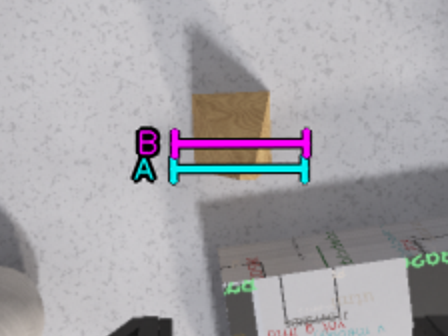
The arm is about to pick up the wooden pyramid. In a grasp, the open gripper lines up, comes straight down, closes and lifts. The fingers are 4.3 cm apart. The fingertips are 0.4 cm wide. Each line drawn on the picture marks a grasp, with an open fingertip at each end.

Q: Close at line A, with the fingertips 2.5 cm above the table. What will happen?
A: It's held firmly, and lifts cleanly.
